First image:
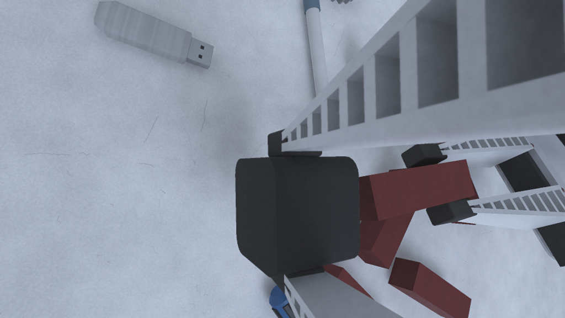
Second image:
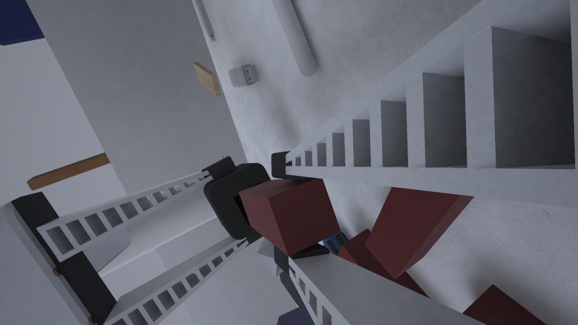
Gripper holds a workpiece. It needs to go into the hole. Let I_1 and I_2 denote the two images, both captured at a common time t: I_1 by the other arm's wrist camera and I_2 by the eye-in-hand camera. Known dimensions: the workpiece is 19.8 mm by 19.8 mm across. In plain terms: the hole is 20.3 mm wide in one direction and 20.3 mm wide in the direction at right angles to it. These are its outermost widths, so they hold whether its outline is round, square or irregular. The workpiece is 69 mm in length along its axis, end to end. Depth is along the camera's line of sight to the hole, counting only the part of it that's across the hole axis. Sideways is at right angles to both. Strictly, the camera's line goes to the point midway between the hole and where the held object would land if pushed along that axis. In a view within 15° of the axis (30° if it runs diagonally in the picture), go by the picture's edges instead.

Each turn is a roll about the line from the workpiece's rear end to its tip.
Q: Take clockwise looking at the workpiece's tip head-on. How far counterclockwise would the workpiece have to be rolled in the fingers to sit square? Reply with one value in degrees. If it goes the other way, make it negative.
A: 17

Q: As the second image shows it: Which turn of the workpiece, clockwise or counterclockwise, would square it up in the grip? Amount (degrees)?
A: clockwise, 17°

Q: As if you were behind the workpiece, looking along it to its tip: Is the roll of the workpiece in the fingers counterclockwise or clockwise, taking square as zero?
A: counterclockwise
